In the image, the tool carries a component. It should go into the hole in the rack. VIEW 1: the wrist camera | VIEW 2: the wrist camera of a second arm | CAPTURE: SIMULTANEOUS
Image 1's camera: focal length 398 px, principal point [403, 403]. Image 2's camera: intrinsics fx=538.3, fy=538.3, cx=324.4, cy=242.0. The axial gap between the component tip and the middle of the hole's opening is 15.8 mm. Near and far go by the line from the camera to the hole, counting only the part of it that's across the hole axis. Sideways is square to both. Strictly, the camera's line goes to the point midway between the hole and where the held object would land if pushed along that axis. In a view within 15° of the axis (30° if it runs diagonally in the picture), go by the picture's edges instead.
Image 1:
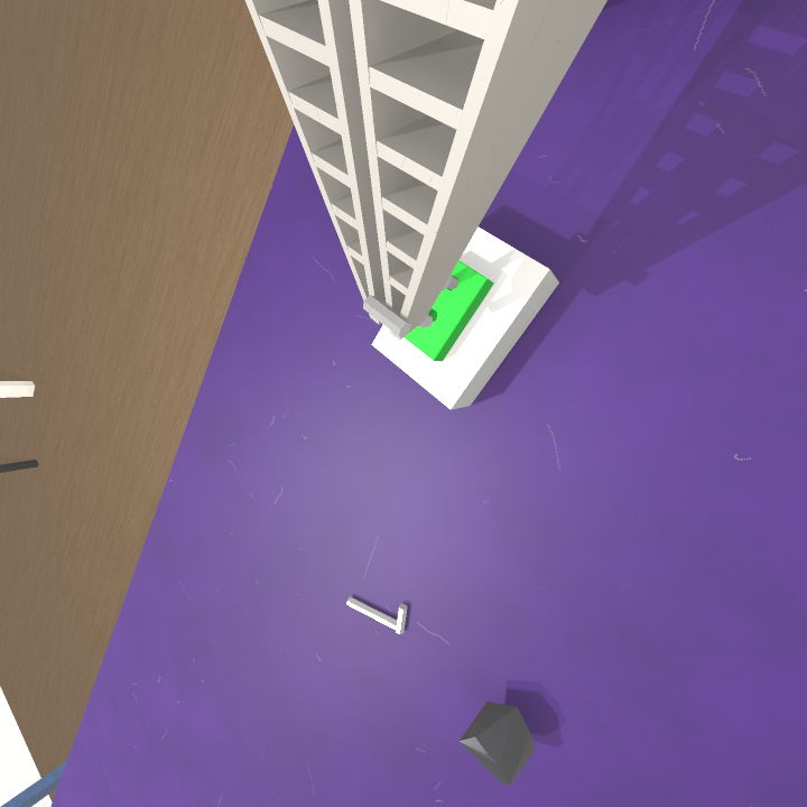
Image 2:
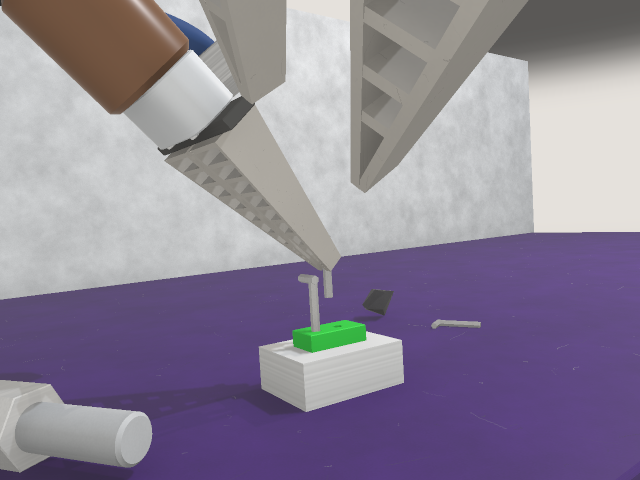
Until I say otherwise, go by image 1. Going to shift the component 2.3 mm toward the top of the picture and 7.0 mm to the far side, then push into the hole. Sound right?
Yes. It's already straight, so go ahead.
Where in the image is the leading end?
[427, 321]
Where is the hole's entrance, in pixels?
[431, 315]
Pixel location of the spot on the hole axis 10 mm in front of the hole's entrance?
[419, 312]
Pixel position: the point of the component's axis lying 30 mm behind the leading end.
[383, 309]
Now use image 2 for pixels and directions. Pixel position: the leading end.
[328, 297]
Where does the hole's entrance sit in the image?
[337, 326]
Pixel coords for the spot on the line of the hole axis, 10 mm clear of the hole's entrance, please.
[336, 308]
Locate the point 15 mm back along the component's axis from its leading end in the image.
[327, 271]
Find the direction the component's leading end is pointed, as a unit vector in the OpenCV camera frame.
[0.06, 1.00, 0.06]
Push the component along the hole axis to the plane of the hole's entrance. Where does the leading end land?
[330, 324]
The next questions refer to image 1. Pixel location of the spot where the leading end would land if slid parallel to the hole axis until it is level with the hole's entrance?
[444, 325]
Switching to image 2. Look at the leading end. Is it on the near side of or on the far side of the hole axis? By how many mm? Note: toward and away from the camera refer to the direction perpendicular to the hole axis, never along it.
Far side, 6.2 mm
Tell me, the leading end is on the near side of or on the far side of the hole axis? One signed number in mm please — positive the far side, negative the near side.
6.2
